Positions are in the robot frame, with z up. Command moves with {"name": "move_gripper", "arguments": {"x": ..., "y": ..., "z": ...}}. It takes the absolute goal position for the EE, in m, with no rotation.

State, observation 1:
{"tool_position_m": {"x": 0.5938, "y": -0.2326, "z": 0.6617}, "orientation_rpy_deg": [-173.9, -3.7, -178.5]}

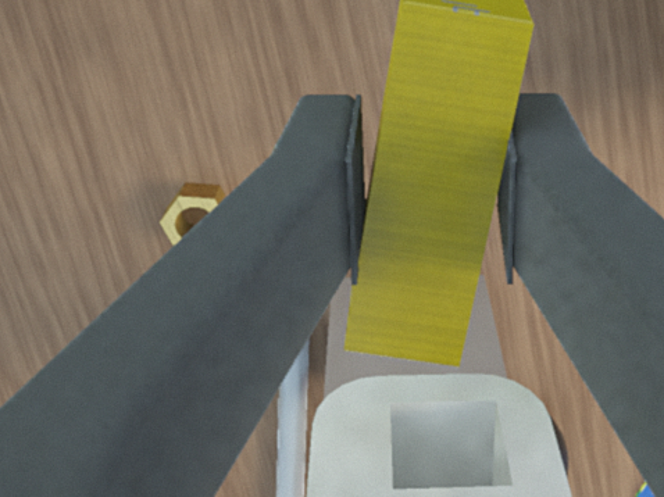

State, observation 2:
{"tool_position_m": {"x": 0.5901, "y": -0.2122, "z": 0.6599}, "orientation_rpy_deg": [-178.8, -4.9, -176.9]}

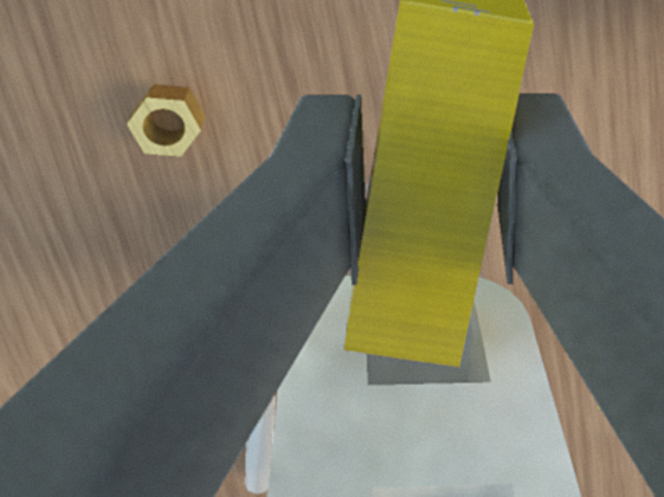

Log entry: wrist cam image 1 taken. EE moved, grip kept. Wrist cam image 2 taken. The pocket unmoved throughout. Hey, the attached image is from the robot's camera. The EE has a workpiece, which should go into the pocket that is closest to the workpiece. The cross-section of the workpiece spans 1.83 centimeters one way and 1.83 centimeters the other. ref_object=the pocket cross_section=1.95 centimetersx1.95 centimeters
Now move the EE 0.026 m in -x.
{"name": "move_gripper", "arguments": {"x": 0.5641, "y": -0.2122, "z": 0.6599}}
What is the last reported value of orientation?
[-178.8, -4.9, -176.9]
